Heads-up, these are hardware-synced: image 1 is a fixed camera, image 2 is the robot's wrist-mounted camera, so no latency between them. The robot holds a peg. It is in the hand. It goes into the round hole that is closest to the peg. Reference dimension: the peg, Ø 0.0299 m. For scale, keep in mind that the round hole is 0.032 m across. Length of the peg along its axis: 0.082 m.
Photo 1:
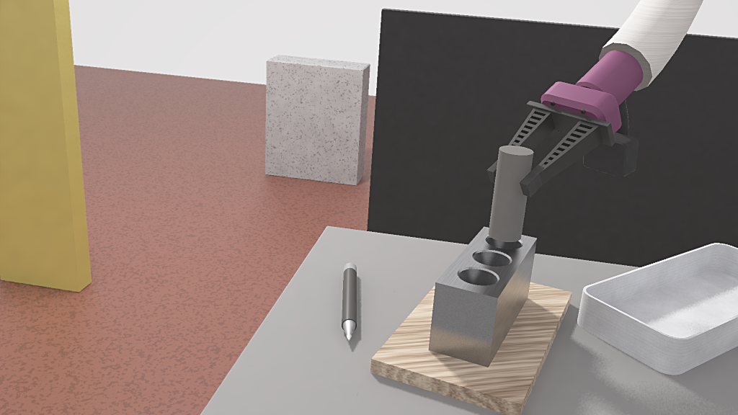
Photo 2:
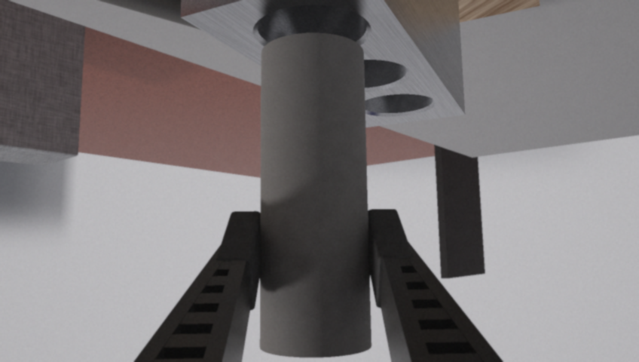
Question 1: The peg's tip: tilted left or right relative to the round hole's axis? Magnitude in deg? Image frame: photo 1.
0 degrees

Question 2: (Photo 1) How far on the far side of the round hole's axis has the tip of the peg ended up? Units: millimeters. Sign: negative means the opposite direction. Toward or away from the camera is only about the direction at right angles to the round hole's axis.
0
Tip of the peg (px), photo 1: (504, 235)
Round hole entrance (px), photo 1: (504, 241)
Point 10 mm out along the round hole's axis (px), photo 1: (505, 231)
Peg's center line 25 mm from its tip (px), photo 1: (508, 210)
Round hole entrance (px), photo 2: (312, 33)
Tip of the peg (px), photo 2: (312, 55)
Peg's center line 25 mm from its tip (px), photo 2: (313, 138)
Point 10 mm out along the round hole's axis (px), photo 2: (312, 66)
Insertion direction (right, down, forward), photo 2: [-0.01, -0.99, 0.14]
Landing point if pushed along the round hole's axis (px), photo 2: (312, 34)
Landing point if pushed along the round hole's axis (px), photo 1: (503, 241)

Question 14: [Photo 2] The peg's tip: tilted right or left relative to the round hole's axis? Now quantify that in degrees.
0 degrees

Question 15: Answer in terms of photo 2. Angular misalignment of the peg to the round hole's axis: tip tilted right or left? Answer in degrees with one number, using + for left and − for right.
0

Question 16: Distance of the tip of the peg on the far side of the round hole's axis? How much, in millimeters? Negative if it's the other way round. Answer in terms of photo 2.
1
